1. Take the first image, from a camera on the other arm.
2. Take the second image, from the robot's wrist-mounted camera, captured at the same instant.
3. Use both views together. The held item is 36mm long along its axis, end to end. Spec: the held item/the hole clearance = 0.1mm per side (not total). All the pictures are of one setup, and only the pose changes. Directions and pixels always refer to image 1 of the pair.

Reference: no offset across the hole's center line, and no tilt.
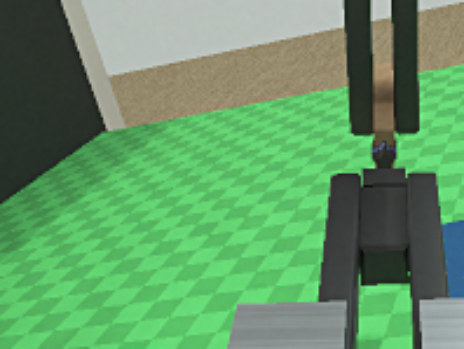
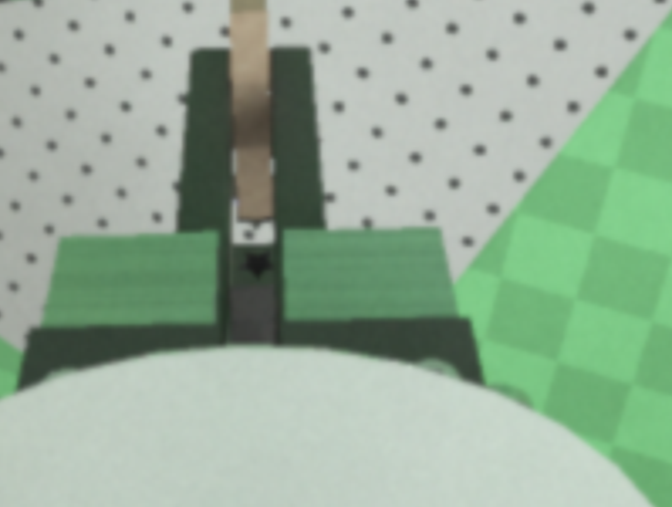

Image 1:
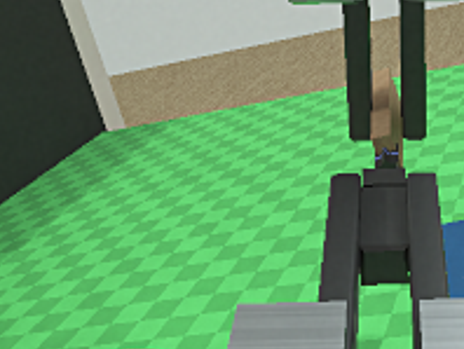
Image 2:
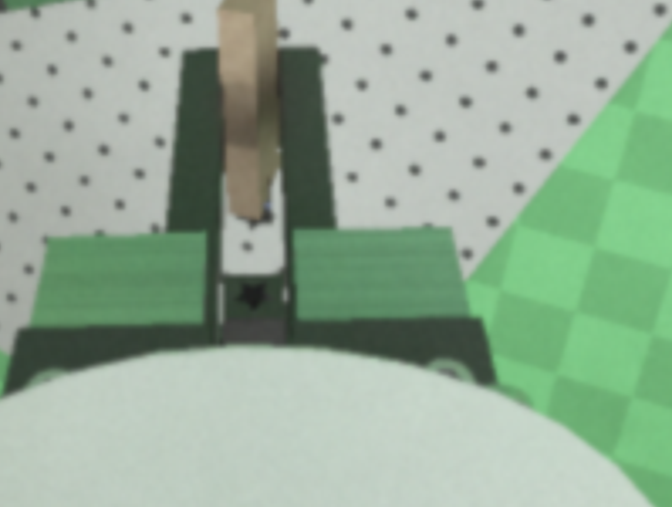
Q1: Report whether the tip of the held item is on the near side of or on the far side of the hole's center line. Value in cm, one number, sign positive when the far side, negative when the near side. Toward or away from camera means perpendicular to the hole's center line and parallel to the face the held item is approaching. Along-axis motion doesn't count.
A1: 0.3
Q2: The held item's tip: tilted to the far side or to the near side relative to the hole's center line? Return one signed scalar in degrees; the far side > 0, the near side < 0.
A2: 0
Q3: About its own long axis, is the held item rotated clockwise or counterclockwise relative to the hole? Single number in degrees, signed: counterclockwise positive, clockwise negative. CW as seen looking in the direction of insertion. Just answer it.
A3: -16
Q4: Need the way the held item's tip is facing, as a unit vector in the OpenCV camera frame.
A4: [0.00, 0.41, -0.91]

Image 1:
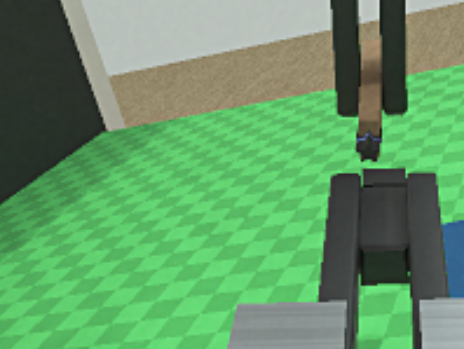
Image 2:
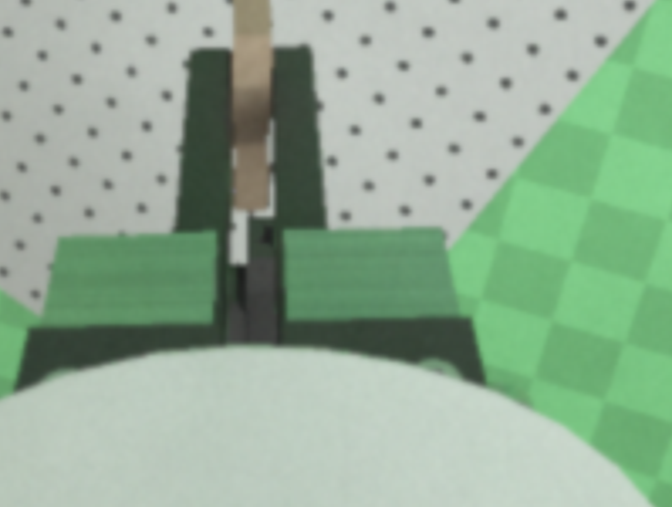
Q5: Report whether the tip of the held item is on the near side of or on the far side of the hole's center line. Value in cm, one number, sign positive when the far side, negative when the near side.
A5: -0.2
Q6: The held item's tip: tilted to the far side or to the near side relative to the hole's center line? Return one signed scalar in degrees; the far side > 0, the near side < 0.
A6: 7
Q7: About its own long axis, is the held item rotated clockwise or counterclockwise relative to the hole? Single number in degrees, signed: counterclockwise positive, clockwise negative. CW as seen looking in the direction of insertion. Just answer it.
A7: 0
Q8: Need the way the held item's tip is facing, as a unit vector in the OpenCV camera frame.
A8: [-0.02, 0.52, -0.85]

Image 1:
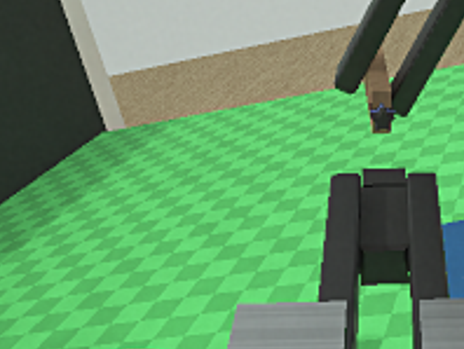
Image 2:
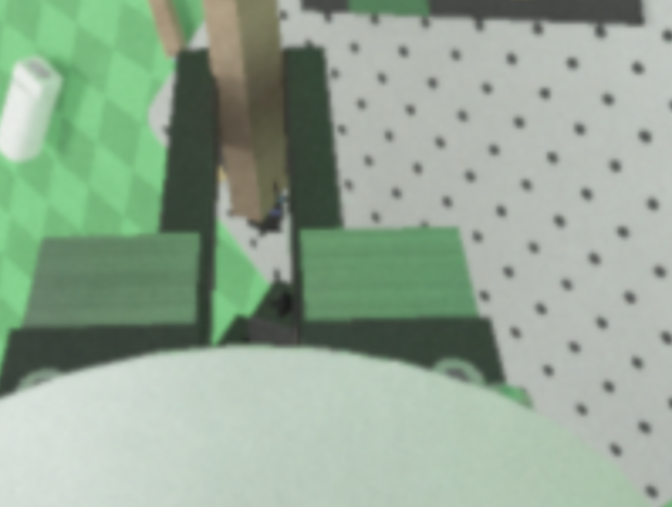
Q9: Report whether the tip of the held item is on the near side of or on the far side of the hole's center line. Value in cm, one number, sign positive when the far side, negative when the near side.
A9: -0.4
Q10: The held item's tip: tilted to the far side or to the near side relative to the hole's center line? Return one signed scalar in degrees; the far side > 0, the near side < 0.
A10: -3
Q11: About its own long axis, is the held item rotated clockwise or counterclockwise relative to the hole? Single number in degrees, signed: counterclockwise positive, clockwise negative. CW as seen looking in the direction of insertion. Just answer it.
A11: 1
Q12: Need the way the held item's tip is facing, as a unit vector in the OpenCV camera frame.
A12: [0.09, 0.36, -0.93]

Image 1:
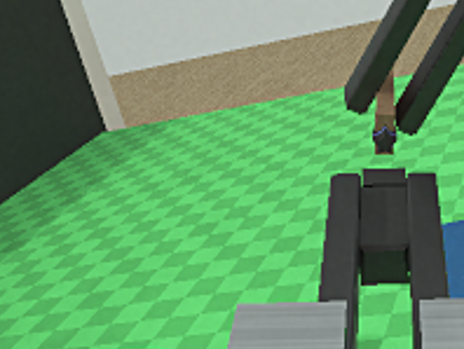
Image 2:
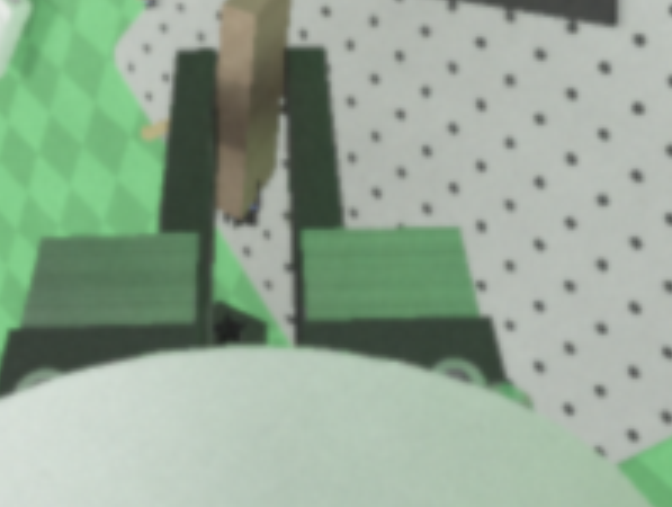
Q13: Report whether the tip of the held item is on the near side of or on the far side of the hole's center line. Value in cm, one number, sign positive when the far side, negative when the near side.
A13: 0.3
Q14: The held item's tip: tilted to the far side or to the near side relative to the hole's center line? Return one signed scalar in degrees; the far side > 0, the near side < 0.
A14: -2
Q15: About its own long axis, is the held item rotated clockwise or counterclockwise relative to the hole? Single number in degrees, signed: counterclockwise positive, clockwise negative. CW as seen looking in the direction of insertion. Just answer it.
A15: 2
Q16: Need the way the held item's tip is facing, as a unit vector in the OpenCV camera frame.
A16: [0.00, 0.38, -0.93]
